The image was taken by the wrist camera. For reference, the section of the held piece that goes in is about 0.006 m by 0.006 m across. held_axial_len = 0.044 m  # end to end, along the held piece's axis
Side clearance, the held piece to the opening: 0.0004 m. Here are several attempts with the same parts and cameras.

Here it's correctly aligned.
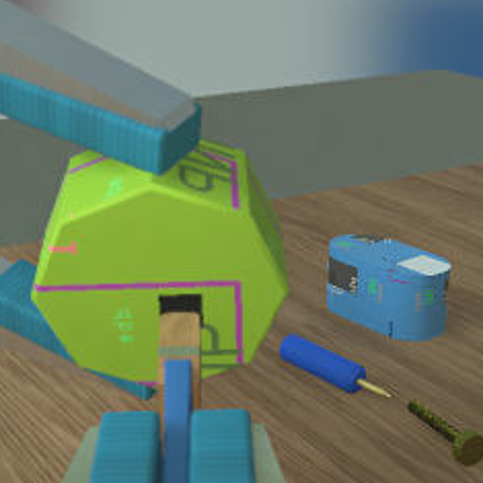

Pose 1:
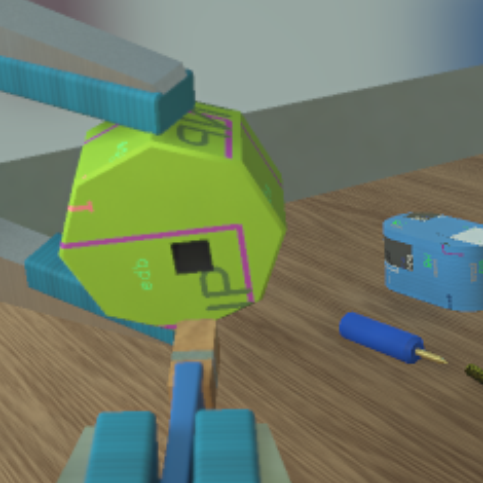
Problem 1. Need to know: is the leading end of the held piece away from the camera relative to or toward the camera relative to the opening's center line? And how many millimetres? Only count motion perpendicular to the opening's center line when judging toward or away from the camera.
toward, 2 mm

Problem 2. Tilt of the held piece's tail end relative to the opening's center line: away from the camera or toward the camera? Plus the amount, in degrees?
toward, 2 degrees

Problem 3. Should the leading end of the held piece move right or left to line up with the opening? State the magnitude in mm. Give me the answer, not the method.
left, 2 mm
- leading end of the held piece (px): (199, 330)

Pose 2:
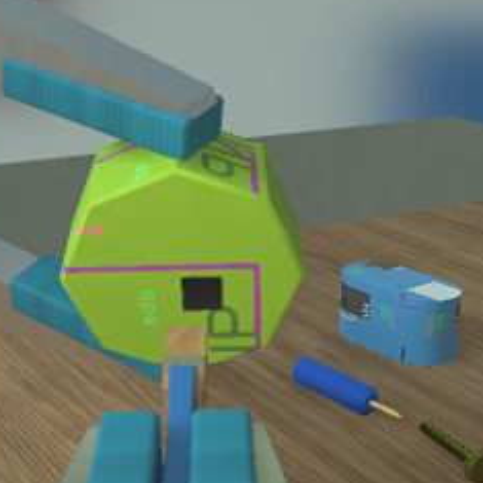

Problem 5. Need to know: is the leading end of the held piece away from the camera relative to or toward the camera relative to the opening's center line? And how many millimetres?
away, 1 mm

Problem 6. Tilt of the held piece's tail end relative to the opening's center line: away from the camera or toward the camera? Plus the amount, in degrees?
toward, 3 degrees

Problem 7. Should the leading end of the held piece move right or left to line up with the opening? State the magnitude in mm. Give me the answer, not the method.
right, 2 mm
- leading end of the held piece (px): (187, 337)

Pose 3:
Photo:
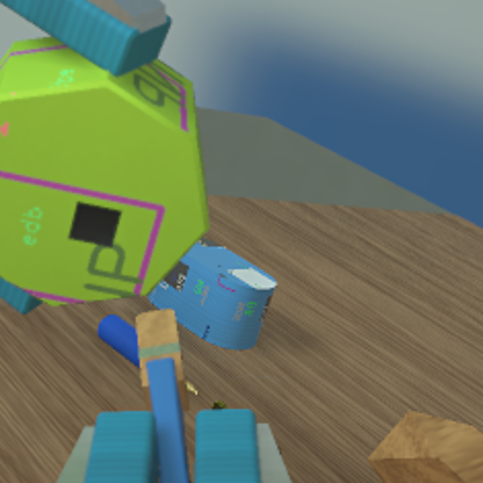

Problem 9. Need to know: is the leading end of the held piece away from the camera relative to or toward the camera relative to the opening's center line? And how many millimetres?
away, 15 mm

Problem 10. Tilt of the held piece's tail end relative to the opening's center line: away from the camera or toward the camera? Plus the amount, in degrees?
away, 1 degree

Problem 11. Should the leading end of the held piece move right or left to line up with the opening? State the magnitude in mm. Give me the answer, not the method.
left, 10 mm
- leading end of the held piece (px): (157, 320)

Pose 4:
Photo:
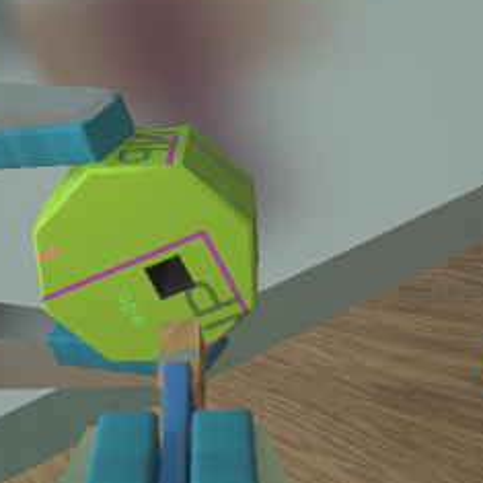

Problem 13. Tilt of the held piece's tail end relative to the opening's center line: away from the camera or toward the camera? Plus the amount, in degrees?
away, 5 degrees

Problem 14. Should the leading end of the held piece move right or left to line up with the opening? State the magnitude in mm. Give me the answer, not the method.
left, 4 mm
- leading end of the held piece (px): (183, 329)

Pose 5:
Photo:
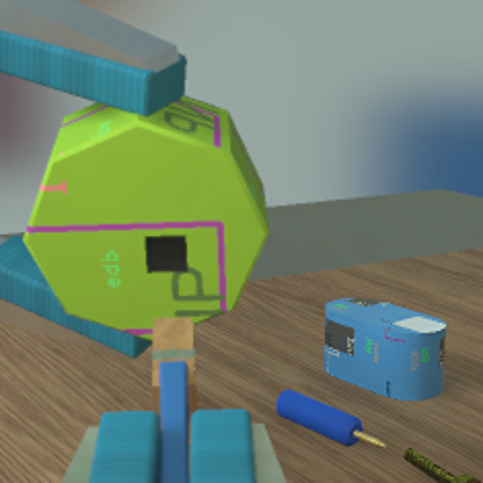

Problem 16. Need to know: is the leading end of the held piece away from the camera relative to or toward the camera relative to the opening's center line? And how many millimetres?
away, 6 mm

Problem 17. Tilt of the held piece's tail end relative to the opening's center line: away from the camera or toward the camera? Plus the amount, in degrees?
away, 5 degrees

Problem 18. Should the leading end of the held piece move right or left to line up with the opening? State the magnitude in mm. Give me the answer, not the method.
left, 2 mm
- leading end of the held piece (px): (173, 328)
